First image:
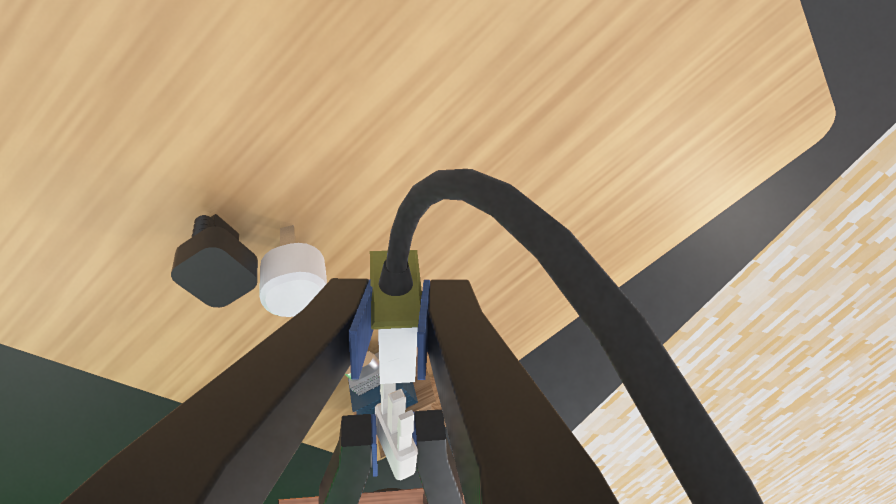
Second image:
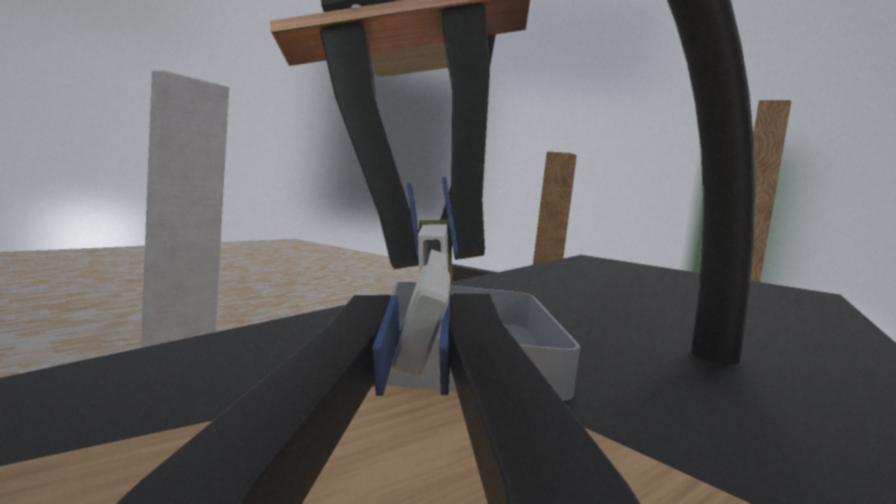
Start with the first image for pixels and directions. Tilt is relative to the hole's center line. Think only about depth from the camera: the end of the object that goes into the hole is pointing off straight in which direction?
Toward the camera
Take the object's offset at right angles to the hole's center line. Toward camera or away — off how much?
2 mm toward the camera.
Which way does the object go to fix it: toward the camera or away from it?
Away from the camera, 2 mm.
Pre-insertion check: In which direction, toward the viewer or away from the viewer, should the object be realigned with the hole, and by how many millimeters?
Away from the viewer, 2 mm
